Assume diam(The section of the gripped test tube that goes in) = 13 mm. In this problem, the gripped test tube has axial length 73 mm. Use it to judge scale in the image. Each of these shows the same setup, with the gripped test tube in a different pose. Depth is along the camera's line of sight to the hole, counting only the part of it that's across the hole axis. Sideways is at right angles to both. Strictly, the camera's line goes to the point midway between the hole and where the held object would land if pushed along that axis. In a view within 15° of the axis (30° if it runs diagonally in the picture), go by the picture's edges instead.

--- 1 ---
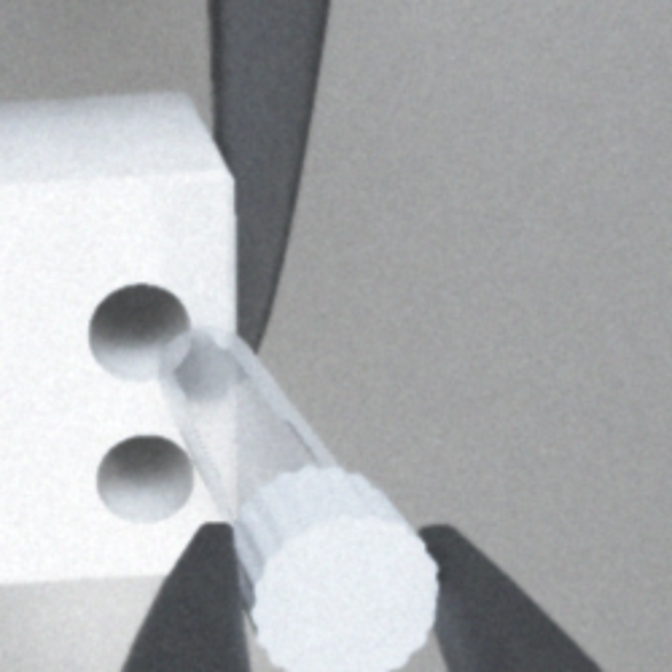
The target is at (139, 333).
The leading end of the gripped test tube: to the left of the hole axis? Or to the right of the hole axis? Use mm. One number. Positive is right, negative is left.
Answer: 7.1
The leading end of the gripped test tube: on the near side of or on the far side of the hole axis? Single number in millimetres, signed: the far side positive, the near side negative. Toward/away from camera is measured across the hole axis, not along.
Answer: 7.2
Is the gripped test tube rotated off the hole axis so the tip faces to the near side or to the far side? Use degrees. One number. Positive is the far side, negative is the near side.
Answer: 3
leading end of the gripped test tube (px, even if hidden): (204, 372)

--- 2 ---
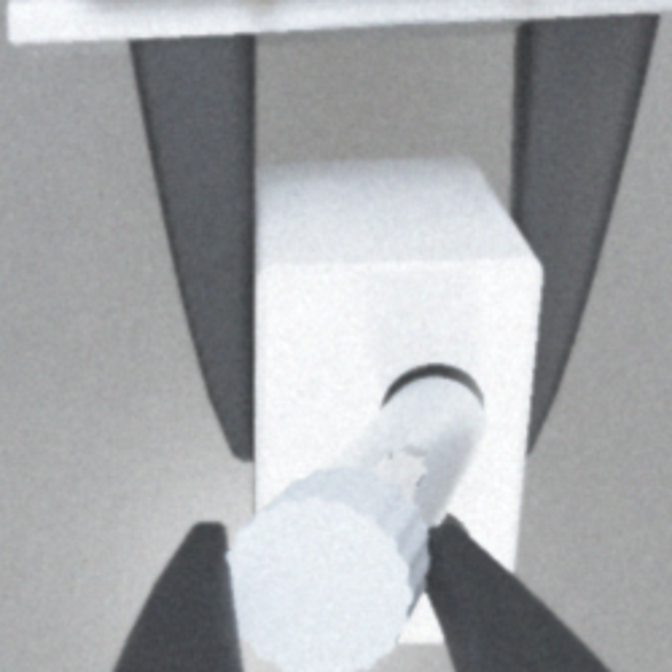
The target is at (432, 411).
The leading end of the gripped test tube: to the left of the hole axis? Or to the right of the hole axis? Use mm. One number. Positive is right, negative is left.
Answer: -0.2
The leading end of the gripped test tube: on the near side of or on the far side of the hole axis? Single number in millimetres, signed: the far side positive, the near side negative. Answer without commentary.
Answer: 0.0
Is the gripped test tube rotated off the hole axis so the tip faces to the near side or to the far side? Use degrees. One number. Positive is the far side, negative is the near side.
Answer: 16
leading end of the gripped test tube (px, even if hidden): (435, 425)

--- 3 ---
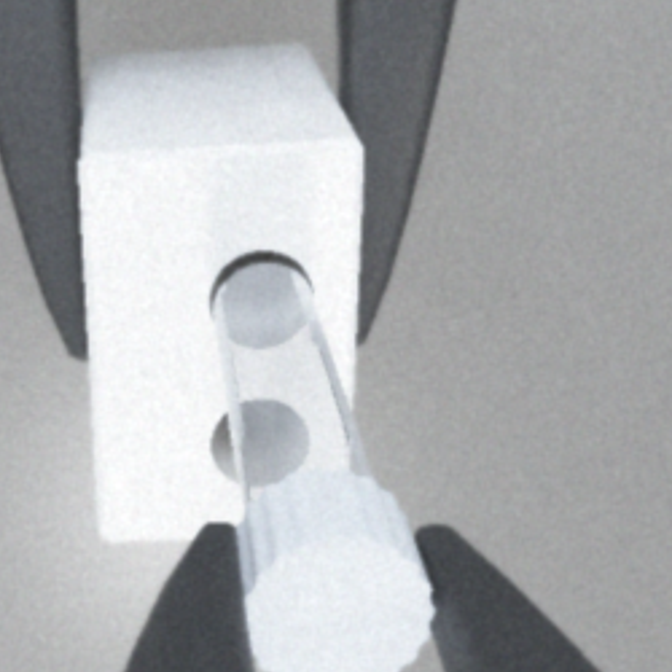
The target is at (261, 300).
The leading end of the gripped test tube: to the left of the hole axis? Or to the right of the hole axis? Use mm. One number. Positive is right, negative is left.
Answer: 0.0
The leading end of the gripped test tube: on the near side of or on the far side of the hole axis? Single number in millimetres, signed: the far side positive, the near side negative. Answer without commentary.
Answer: 0.0
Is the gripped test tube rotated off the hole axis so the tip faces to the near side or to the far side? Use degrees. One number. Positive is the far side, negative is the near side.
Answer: 0
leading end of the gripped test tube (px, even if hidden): (263, 308)

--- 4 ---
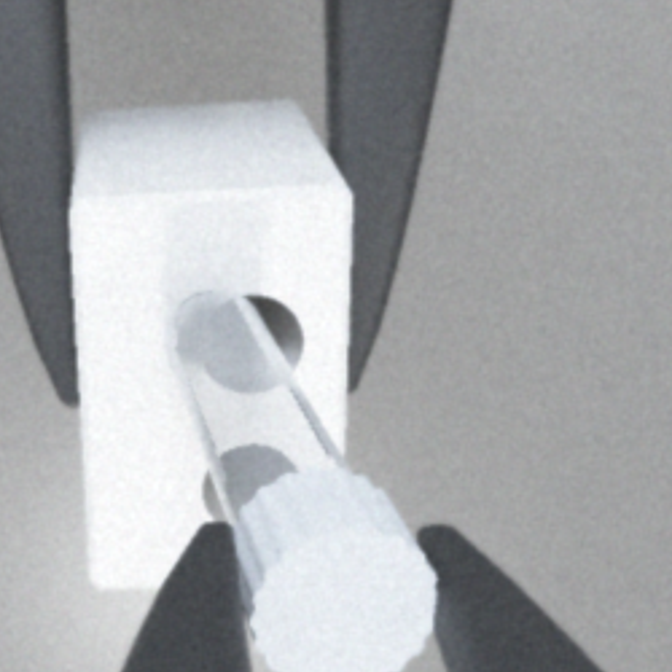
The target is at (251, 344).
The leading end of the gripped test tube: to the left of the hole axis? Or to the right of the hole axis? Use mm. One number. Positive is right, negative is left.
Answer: -4.8
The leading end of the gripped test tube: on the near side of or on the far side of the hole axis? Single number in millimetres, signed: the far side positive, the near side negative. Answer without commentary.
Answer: -2.8
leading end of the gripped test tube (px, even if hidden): (212, 335)

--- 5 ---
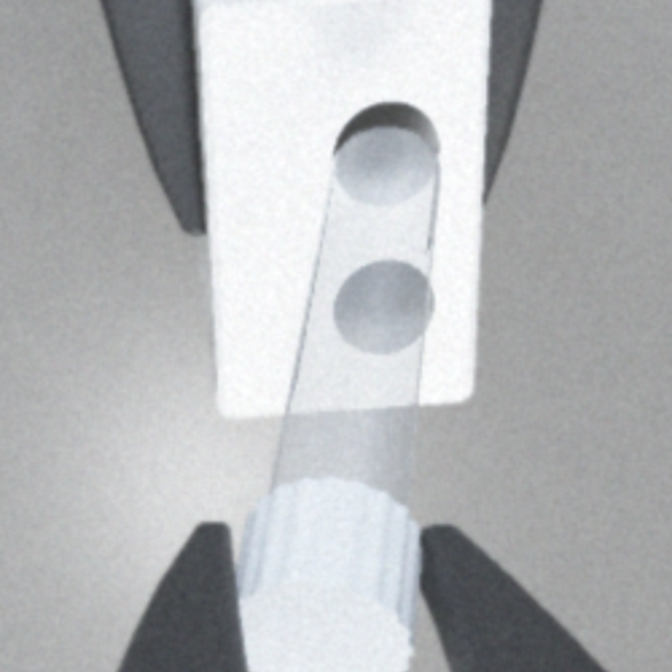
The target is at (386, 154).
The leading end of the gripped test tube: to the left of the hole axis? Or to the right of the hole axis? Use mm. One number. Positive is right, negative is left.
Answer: -0.9
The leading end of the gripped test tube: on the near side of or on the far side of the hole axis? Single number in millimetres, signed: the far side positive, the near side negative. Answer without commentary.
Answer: -3.1
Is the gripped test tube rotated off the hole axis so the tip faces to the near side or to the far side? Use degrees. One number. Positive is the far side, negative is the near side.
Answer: -9
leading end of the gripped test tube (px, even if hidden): (386, 170)

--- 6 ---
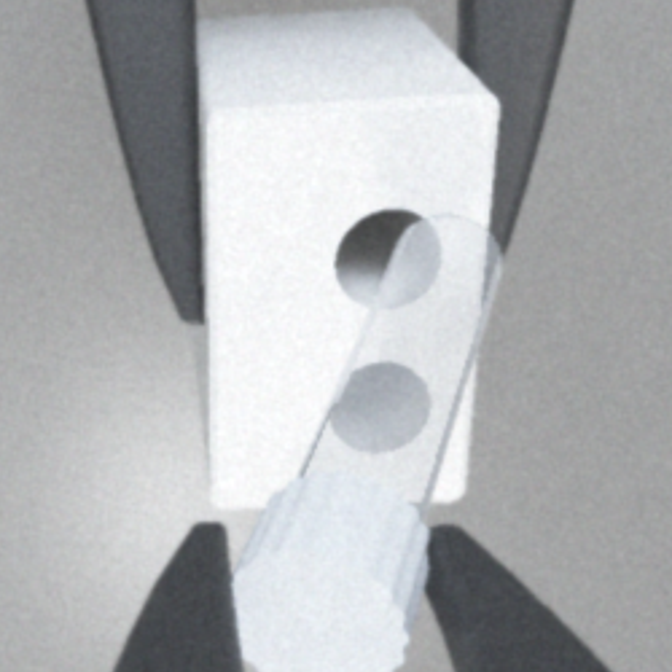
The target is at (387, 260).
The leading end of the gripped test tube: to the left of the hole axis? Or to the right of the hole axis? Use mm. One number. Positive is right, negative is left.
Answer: 6.4
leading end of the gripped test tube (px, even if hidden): (448, 260)
